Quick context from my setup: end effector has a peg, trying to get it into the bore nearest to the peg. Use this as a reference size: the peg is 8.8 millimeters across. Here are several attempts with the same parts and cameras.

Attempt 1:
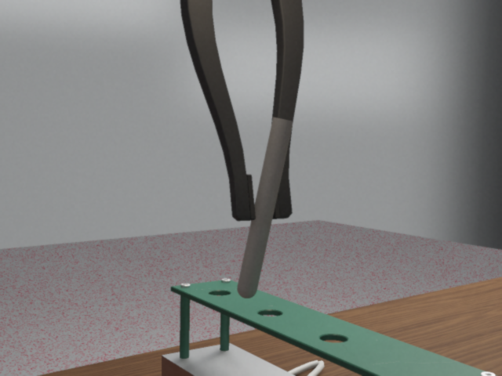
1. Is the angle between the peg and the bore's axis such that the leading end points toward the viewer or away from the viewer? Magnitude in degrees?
0°

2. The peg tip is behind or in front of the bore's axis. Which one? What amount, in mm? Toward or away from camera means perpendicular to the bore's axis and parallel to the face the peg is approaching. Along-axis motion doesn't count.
in front, 6.5 mm

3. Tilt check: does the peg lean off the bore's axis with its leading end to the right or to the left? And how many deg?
left, 11°

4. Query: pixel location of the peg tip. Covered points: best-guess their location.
[245, 297]

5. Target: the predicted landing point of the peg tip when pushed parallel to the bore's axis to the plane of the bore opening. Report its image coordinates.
[244, 316]

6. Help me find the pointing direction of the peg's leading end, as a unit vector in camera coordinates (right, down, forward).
[-0.21, 0.97, 0.09]

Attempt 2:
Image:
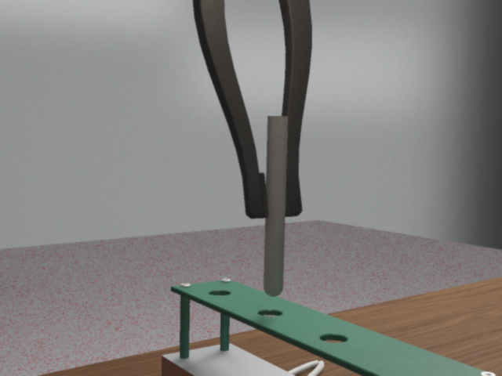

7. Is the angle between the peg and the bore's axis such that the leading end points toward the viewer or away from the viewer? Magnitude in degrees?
0°

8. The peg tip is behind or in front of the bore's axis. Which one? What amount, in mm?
in front, 2.2 mm

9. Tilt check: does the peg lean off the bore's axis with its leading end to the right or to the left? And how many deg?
0°

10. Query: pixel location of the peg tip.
[273, 296]

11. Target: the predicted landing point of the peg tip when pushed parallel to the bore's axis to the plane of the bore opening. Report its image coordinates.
[272, 314]

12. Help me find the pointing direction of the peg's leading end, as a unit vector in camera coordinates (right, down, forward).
[-0.02, 1.00, 0.08]

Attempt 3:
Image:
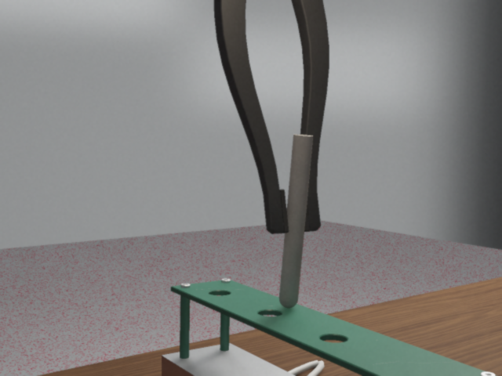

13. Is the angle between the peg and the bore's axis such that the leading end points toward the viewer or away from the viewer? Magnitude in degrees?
away, 2°

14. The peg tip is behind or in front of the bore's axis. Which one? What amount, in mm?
behind, 9.3 mm

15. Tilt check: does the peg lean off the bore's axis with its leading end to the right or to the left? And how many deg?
left, 3°

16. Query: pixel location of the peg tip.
[287, 307]

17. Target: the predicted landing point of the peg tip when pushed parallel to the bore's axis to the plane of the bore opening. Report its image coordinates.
[287, 308]

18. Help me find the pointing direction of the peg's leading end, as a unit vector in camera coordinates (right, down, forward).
[-0.08, 0.99, 0.12]
